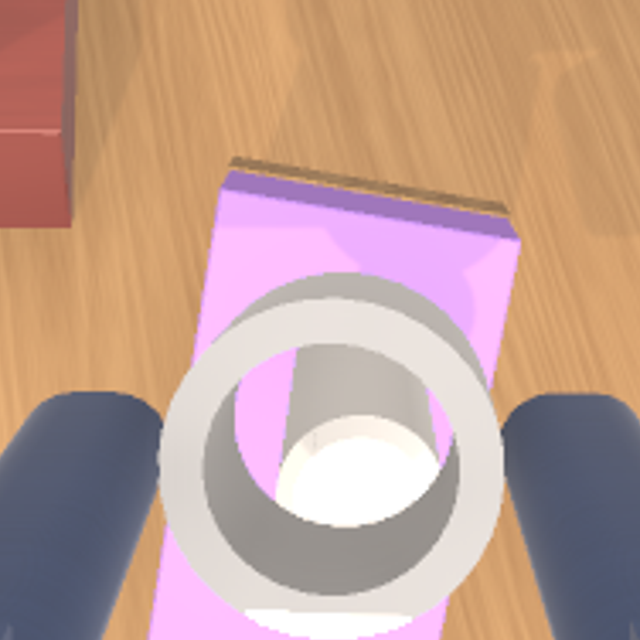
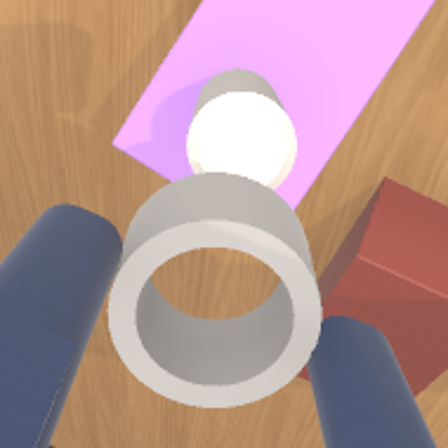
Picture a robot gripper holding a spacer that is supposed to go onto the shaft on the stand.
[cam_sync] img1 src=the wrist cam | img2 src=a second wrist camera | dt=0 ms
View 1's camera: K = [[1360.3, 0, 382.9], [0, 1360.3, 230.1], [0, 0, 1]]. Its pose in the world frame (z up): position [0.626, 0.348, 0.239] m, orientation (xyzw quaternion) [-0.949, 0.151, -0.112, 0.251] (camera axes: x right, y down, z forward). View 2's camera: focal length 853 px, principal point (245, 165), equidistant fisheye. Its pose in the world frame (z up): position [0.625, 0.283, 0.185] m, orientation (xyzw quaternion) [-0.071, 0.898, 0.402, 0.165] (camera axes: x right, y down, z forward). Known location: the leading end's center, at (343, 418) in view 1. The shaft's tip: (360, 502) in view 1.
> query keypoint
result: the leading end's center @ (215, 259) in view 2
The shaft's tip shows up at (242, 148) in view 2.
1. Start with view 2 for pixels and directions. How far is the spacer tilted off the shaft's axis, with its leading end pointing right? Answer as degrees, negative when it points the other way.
0
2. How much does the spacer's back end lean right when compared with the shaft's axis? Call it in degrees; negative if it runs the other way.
0
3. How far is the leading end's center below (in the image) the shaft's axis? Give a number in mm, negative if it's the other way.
+15.3
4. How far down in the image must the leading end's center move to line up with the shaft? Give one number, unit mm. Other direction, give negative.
-15.3
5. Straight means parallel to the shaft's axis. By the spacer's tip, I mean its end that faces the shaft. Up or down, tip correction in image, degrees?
Down 7°
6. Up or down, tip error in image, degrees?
Up 7°
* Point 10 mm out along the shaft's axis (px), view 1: (361, 538)
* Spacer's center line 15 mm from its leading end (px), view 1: (334, 455)
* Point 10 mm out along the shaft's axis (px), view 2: (243, 158)
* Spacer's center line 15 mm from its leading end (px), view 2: (215, 302)
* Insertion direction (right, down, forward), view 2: [-0.02, -0.19, 0.98]
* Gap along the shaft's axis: 16.6 mm
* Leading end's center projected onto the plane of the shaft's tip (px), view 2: (216, 232)
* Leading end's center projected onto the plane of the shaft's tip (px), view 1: (344, 370)
